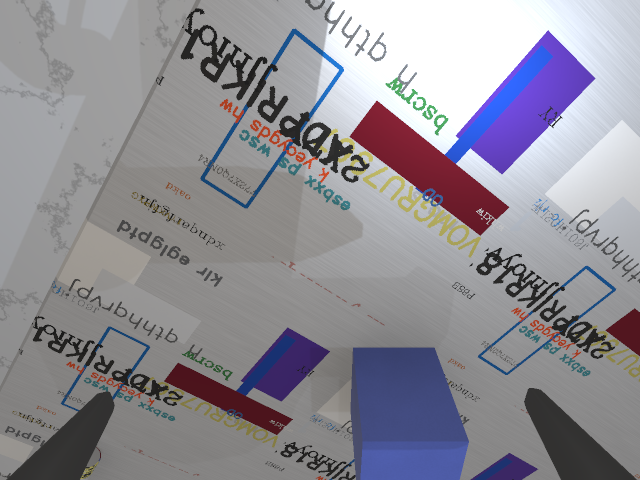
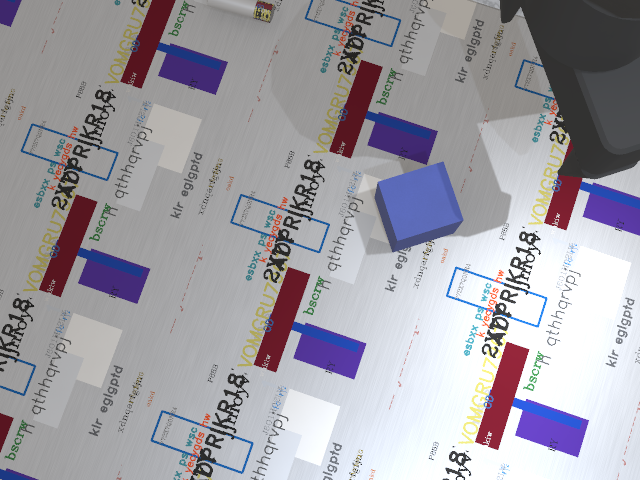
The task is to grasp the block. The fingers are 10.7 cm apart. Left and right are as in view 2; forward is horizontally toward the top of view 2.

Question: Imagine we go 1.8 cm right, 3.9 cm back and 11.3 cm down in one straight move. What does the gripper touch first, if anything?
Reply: The table
